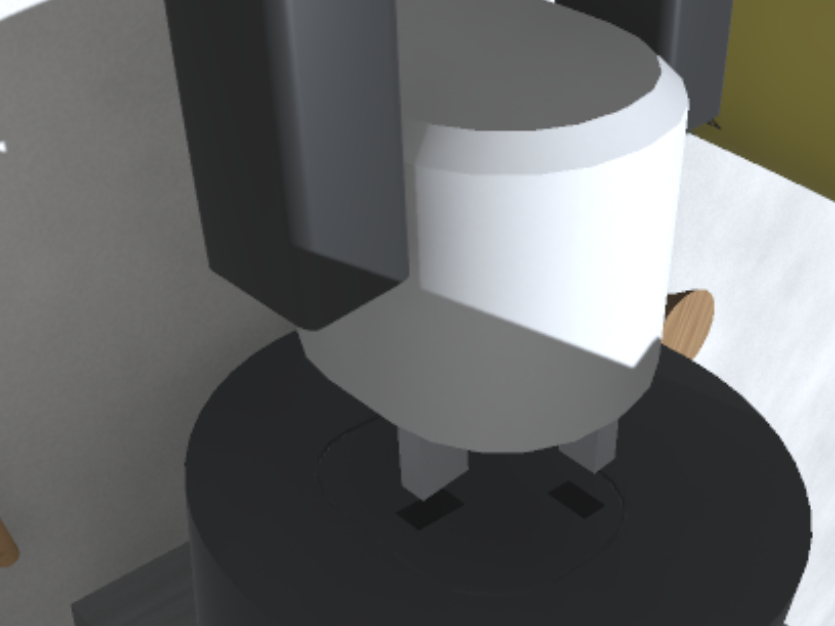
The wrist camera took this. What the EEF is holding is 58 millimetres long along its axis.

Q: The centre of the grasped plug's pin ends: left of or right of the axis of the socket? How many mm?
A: 0 mm
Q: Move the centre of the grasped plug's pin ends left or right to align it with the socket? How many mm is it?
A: 0 mm
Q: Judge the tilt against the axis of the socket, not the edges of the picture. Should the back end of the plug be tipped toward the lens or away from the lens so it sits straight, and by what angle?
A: Away from the lens, 7°
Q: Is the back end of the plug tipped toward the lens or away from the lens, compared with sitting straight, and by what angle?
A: Toward the lens, 7°
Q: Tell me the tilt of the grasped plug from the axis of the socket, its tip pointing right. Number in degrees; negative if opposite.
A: 6
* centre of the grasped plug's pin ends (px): (476, 451)
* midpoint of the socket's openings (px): (470, 486)
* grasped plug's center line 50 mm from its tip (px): (473, 111)
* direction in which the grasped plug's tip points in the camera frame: [0.00, 0.63, 0.78]
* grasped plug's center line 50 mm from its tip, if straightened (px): (523, 94)
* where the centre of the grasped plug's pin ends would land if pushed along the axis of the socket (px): (471, 486)
